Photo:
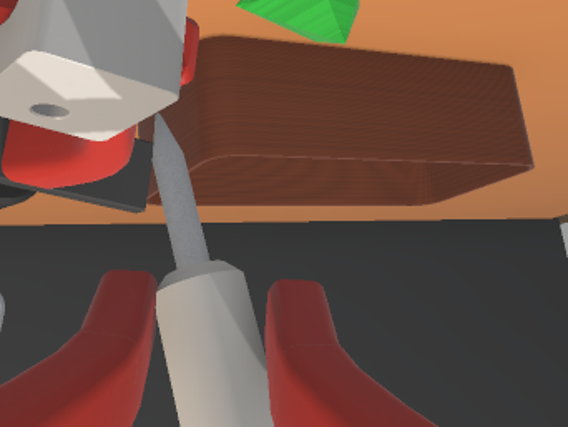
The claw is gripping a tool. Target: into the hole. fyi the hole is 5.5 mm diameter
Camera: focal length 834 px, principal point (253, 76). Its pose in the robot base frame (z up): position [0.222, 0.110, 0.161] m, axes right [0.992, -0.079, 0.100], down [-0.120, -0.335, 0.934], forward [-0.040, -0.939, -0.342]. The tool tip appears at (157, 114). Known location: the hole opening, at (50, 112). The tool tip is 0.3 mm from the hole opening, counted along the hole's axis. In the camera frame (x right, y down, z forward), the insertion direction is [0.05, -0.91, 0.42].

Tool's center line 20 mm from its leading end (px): (189, 247)
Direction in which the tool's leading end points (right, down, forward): [-0.26, -0.88, 0.39]
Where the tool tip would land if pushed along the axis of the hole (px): (157, 112)
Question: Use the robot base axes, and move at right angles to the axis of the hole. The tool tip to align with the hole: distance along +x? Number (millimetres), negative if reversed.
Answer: -16
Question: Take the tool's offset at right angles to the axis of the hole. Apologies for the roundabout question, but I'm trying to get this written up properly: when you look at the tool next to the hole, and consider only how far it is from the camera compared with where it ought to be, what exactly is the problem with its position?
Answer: It's too close to the camera
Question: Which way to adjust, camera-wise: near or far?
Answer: Far.
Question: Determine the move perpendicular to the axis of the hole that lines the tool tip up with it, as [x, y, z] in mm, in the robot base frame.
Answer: [-15.9, -0.3, -2.2]
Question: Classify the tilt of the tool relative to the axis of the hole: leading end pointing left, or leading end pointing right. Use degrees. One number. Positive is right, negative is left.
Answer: -17.4
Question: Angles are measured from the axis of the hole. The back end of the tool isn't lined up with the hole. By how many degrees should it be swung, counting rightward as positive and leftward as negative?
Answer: -17.4°
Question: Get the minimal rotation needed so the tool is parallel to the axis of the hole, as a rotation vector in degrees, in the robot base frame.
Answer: [-2, -18, 1]
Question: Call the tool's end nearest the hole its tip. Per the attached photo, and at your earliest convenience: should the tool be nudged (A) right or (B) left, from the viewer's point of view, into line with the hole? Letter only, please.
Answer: B
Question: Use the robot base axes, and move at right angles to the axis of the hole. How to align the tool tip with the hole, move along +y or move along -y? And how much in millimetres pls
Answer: 0 mm
